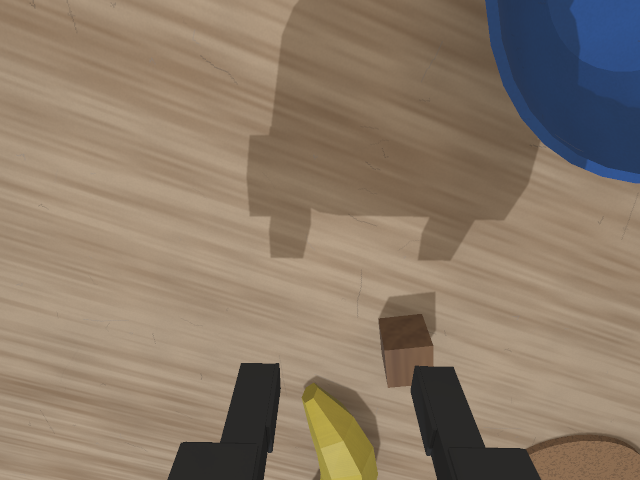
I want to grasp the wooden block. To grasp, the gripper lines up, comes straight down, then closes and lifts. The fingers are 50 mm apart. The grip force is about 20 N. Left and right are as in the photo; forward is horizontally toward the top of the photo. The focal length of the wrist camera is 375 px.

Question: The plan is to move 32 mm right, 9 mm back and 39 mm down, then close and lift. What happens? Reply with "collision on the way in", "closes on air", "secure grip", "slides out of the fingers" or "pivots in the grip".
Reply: secure grip
